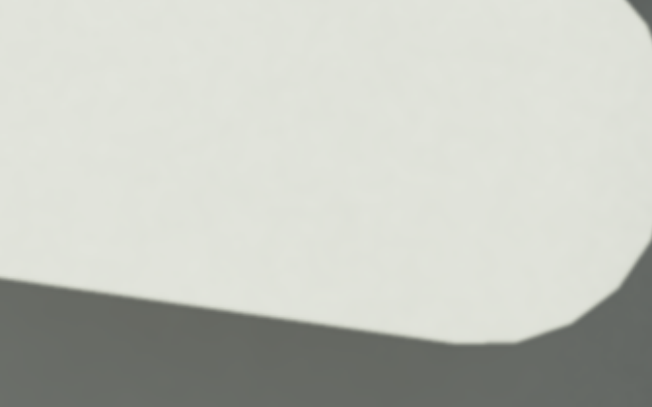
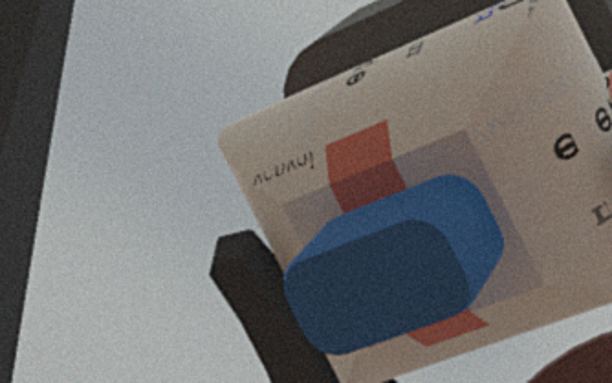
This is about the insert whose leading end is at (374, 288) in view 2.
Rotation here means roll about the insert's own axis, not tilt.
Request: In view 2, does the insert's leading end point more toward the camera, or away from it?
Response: Toward
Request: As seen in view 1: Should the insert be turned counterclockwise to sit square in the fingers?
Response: Yes
